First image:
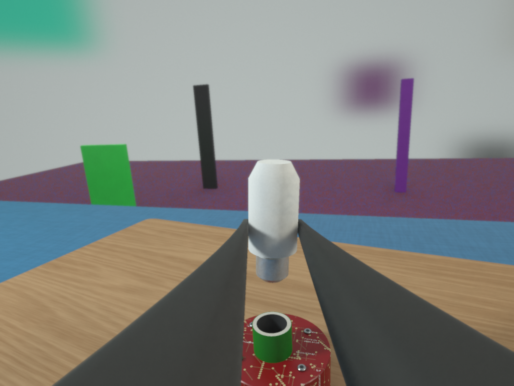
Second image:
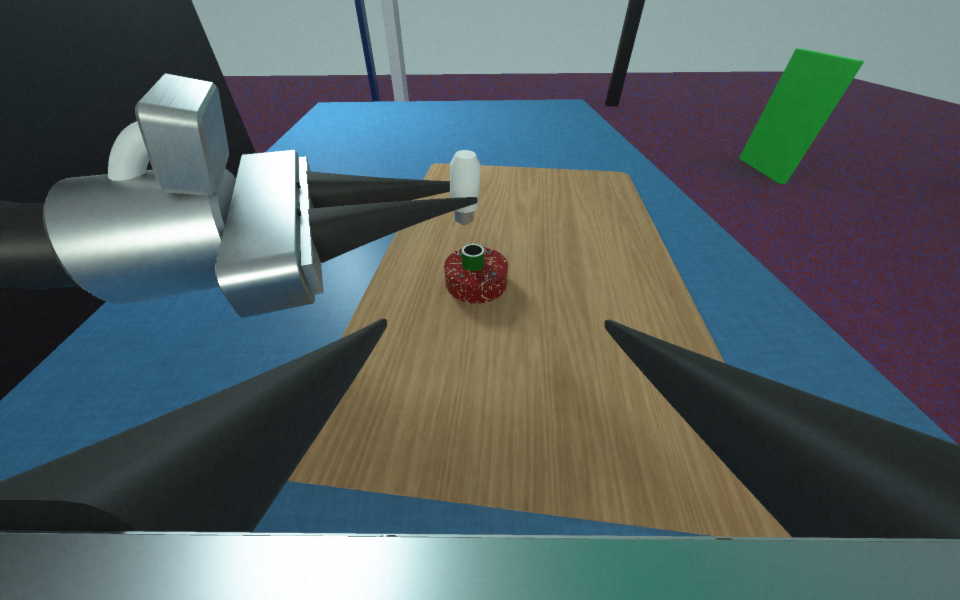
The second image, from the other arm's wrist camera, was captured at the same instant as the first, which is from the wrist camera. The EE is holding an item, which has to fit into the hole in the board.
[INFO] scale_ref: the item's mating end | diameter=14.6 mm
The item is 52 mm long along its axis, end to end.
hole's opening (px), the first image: (271, 323)
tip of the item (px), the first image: (272, 277)
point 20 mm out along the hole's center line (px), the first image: (270, 287)
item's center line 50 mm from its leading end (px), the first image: (274, 166)
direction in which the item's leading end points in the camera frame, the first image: [0.00, 0.97, 0.25]
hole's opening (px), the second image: (473, 250)
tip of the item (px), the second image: (463, 221)
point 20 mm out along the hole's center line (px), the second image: (472, 229)
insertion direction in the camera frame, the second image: [0.00, 0.73, 0.68]
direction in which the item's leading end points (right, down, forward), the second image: [-0.04, 0.70, 0.71]
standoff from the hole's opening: 29.7 mm
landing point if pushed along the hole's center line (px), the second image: (464, 252)
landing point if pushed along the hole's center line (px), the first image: (274, 333)
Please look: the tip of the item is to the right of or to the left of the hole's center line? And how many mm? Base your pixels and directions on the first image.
right, 1.1 mm
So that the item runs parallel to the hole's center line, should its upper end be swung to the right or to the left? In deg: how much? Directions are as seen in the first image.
left, 3°
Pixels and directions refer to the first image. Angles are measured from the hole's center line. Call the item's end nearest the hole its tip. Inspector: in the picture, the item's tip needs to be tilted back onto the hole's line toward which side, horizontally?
Right
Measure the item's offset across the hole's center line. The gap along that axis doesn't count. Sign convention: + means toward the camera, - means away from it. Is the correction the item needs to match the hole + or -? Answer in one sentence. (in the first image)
The correction is -.
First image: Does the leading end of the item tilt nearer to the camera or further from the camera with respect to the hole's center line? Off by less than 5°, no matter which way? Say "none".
none
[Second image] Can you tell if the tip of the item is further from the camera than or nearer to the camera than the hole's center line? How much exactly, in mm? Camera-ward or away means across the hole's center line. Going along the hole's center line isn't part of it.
nearer, 3.4 mm
